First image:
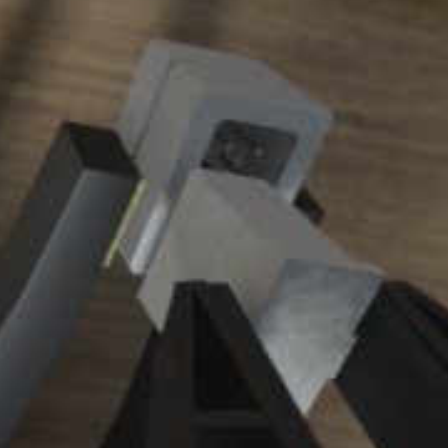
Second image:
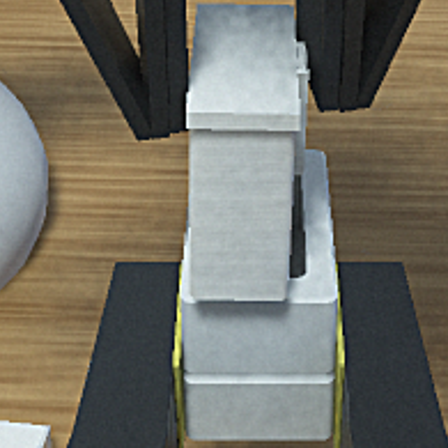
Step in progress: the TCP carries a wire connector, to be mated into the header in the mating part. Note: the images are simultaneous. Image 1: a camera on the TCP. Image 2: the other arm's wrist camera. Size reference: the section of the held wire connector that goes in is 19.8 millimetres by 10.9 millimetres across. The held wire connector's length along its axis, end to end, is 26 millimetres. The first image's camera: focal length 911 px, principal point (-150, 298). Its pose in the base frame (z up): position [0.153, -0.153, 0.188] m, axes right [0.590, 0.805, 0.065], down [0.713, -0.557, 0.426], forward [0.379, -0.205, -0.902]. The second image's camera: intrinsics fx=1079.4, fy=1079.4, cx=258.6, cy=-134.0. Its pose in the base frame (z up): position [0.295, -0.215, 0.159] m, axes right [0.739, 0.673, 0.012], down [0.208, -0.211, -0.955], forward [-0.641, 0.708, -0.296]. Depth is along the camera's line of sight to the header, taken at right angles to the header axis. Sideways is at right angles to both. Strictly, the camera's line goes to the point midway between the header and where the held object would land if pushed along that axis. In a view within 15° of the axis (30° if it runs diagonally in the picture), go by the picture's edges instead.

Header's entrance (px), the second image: (259, 217)

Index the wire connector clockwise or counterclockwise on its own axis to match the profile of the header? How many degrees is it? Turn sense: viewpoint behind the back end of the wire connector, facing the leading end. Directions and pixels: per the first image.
0.0°
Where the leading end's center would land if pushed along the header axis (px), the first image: (194, 234)
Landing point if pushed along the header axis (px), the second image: (240, 252)
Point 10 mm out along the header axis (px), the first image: (260, 231)

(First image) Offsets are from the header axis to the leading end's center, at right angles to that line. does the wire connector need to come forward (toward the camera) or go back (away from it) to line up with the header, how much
forward, 1.5 mm
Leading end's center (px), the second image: (240, 238)
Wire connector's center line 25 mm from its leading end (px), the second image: (244, 58)
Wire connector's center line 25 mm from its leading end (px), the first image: (288, 347)

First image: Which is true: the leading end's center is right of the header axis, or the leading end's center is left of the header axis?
Left
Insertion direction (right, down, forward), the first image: [-0.03, -0.52, 0.85]
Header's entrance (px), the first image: (228, 197)

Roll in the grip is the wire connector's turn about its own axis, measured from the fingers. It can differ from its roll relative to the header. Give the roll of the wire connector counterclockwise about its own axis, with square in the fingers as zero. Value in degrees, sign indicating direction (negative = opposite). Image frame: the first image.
-11.5
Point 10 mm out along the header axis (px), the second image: (259, 151)
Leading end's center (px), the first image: (200, 241)
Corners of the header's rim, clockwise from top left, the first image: (220, 117), (301, 133), (236, 269), (160, 256)

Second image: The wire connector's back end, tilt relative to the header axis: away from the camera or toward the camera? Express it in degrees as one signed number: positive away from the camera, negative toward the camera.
0.3
